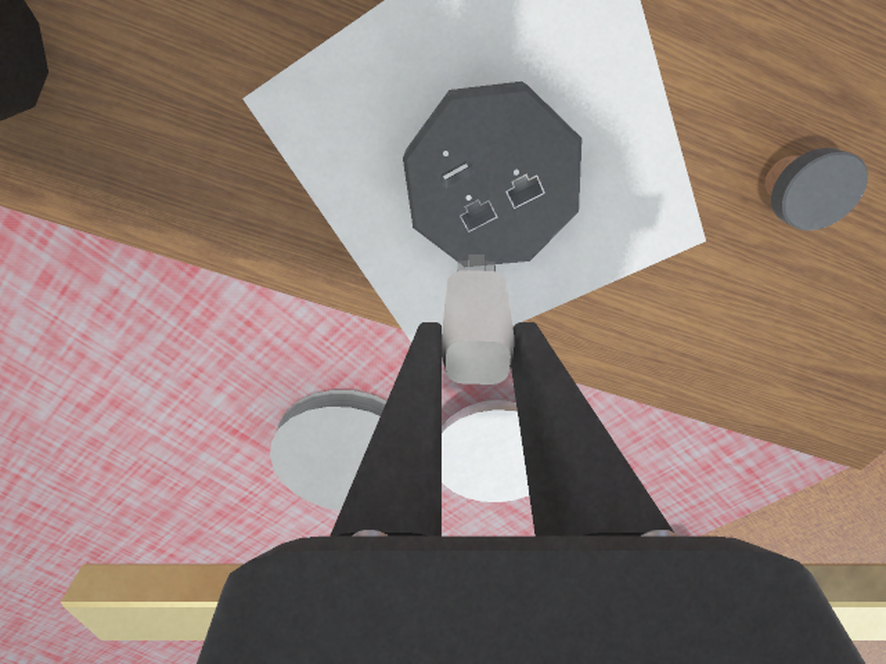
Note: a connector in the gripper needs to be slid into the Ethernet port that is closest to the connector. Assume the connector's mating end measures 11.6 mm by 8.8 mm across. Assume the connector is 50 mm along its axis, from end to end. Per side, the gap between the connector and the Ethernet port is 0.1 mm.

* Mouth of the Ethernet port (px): [478, 216]
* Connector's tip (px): [475, 270]
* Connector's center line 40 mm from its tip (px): [477, 340]
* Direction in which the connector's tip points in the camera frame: [0.05, -0.54, 0.84]
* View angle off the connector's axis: 26°
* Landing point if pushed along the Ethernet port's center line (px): [471, 224]
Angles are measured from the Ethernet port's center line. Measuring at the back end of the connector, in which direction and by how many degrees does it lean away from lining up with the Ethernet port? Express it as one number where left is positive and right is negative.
+2°
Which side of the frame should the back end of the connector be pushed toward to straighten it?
Right
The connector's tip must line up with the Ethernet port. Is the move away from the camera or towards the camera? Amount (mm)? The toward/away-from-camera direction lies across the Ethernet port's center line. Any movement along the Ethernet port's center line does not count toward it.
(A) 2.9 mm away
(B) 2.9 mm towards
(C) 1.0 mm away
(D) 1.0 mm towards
B
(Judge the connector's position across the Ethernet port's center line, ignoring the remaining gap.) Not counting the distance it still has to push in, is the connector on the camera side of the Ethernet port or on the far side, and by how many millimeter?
On the far side, 2.9 mm.
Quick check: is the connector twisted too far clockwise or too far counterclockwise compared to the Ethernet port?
clockwise
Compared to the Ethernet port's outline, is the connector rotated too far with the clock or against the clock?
with
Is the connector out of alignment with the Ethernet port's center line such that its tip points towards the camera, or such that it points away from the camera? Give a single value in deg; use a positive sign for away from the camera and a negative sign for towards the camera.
-1
